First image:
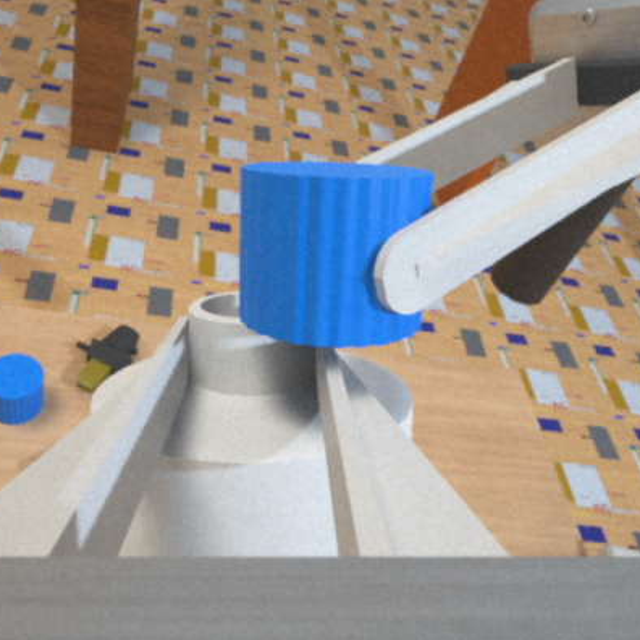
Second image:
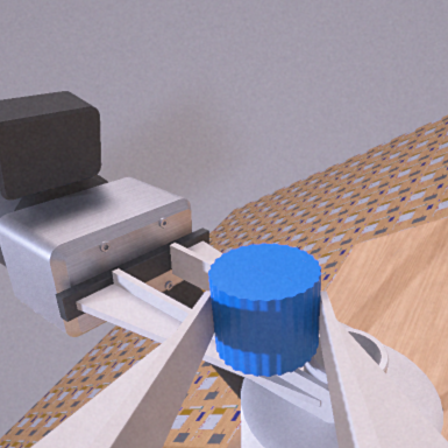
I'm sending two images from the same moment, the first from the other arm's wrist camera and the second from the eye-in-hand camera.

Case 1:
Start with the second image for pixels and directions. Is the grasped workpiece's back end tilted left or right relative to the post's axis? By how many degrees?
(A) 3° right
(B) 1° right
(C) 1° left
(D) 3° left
D

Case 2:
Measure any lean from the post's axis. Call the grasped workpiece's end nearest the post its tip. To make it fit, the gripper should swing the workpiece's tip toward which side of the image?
Left

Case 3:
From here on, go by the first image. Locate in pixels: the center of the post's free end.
(252, 304)

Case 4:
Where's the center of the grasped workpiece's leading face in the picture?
(329, 317)

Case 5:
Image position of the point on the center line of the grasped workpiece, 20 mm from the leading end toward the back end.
(333, 220)

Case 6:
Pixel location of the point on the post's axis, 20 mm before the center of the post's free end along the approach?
(252, 221)

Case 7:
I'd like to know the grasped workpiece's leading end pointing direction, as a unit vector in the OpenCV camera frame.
[-0.03, 0.97, 0.25]

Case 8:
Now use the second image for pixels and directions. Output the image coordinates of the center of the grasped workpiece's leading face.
(267, 341)

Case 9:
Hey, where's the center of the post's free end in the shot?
(346, 352)

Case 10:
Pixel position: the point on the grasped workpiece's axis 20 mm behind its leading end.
(265, 295)

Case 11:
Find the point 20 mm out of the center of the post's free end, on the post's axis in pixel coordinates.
(353, 307)

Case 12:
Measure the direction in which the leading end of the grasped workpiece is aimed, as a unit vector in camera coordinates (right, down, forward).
[0.00, 0.85, 0.53]

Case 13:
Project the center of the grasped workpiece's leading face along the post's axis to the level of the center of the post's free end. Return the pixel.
(267, 348)

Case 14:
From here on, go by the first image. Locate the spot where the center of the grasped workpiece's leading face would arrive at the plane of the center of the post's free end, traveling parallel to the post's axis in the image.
(329, 332)
